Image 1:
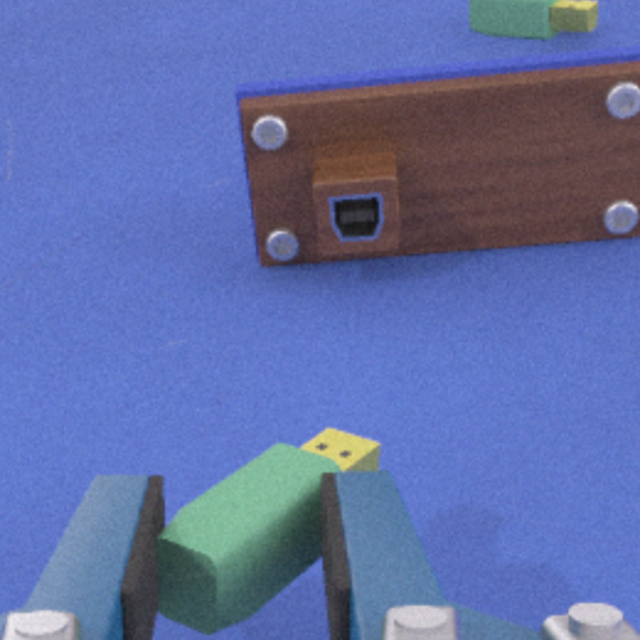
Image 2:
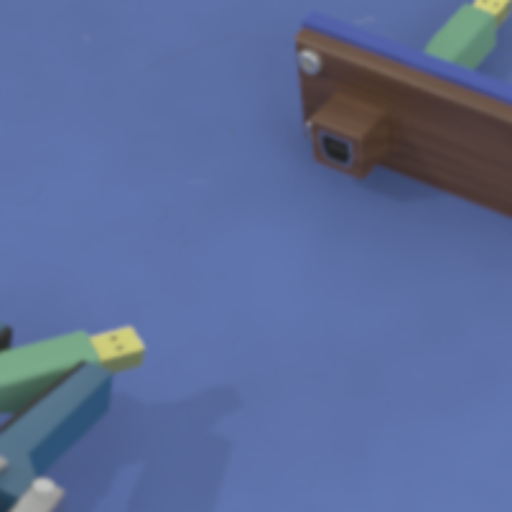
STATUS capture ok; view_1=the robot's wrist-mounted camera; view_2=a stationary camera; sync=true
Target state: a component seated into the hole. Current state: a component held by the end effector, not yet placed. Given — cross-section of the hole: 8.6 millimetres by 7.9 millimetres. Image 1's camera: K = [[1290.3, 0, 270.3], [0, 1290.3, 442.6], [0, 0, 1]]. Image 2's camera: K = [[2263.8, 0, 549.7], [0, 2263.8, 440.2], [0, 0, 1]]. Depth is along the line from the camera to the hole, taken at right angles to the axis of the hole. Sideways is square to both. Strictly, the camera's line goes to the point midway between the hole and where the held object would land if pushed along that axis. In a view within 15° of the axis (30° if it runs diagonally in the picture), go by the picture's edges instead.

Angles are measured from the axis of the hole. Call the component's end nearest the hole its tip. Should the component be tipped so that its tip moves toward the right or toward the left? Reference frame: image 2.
Its tip should move toward the left.

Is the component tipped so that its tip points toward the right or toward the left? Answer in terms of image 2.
Its tip points toward the right.

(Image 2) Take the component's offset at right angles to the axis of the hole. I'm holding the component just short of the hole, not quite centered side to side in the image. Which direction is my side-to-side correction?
Rightward.

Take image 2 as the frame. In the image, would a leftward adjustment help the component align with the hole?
No

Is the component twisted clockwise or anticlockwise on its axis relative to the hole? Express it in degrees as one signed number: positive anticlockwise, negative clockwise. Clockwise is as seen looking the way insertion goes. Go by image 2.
-6

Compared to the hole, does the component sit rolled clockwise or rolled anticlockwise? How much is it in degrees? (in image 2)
clockwise, 6 degrees

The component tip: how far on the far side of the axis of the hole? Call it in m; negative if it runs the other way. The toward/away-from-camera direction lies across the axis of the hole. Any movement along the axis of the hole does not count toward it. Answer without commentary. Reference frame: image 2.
-0.002

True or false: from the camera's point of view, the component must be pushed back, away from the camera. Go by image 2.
True

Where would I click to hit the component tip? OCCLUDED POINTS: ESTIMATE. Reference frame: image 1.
[353, 458]

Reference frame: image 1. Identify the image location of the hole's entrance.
[357, 217]

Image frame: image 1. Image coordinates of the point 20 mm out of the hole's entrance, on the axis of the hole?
[356, 262]

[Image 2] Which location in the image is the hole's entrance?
[336, 150]

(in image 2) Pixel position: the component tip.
[138, 347]

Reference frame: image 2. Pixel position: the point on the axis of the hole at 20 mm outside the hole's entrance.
[294, 193]

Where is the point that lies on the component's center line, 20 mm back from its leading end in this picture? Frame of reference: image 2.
[60, 369]

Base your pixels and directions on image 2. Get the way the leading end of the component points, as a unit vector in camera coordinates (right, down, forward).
[0.85, -0.27, 0.46]

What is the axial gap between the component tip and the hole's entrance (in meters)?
0.087 m

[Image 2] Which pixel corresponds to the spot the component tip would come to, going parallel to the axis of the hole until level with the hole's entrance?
[336, 142]

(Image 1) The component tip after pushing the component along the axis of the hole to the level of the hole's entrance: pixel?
[356, 205]

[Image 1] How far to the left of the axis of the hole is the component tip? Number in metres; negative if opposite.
0.000
